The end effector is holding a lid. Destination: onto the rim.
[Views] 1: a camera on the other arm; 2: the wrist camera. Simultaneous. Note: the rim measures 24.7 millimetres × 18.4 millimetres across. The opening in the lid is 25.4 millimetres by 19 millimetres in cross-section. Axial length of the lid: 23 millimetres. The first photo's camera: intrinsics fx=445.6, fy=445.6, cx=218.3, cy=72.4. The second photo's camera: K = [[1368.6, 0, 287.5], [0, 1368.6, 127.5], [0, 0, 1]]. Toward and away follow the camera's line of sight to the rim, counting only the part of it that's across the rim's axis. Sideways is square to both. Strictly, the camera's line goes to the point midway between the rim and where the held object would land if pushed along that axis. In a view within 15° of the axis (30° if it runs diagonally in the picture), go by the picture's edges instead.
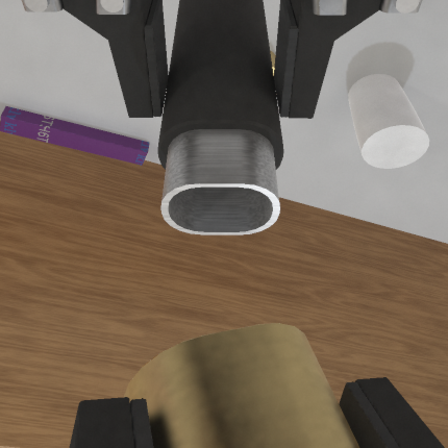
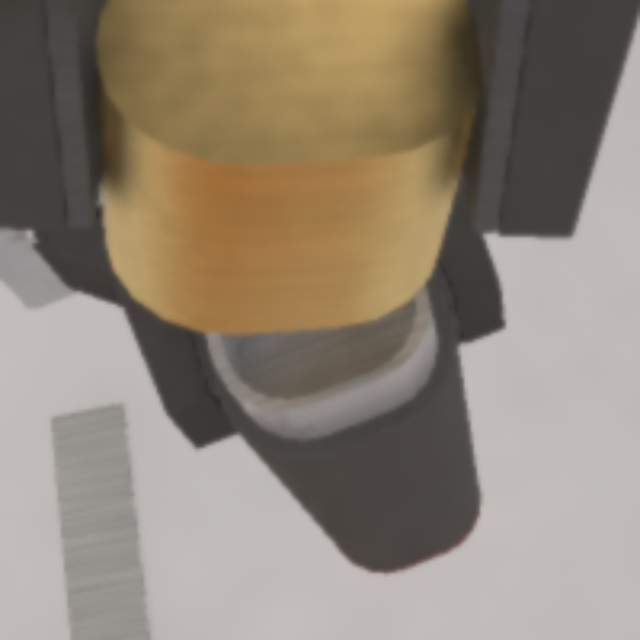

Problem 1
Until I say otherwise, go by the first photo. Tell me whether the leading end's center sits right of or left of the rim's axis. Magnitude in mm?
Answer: 0.0 mm
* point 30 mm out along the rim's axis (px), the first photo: (219, 378)
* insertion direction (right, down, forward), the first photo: [0.01, -0.63, 0.77]
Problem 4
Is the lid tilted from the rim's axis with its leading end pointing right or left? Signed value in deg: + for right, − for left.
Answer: -17
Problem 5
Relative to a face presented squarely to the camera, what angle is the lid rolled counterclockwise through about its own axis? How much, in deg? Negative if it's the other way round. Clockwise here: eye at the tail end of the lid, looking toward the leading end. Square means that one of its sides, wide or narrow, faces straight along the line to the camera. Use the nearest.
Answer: -18
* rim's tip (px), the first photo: (220, 210)
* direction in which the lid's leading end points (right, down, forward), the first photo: [-0.29, -0.45, 0.85]
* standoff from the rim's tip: 29.9 mm
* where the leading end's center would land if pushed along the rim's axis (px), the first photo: (220, 211)
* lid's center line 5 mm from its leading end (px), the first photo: (229, 412)
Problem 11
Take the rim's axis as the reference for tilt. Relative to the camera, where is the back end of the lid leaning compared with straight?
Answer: Toward the camera
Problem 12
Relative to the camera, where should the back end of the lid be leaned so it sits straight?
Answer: Away from the camera
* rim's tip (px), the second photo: (316, 315)
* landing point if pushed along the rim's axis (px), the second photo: (316, 316)
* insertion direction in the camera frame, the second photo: [0.15, 0.41, 0.90]
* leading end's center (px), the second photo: (273, 220)
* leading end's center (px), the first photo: (219, 377)
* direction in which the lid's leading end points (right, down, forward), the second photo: [-0.07, 0.65, 0.75]
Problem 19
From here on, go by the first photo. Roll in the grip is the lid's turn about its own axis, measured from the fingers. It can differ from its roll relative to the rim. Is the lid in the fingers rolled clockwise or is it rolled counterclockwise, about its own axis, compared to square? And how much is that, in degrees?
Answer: counterclockwise, 8 degrees
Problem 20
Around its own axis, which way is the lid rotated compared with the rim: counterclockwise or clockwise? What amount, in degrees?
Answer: clockwise, 11 degrees
